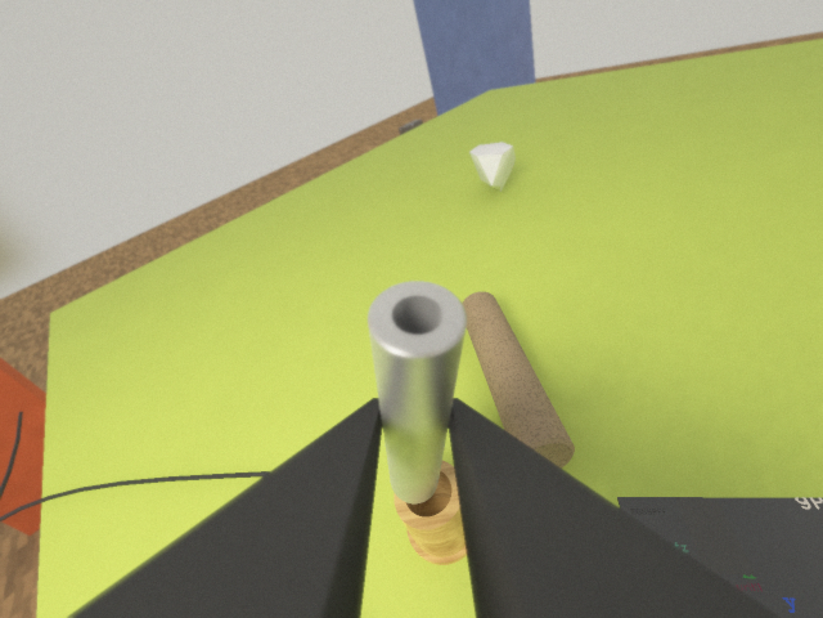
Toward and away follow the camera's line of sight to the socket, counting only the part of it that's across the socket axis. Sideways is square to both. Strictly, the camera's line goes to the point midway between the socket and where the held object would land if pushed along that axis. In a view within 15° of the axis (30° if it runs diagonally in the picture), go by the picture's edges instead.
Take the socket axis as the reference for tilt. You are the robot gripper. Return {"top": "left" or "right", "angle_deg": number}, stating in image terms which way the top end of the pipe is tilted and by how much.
{"top": "right", "angle_deg": 8}
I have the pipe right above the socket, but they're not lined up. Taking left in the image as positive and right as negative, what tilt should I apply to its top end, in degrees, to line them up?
8°
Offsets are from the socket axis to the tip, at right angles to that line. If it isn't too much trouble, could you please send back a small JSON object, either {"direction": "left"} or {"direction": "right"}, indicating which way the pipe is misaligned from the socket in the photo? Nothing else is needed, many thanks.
{"direction": "left"}
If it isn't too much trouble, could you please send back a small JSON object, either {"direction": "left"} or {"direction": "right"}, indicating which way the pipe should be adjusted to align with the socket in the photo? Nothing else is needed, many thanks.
{"direction": "right"}
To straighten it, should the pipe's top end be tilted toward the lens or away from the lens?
Away from the lens, 19 degrees.
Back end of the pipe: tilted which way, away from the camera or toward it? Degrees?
Toward the camera, 19°
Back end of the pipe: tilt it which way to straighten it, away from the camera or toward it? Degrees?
Away from the camera, 19°
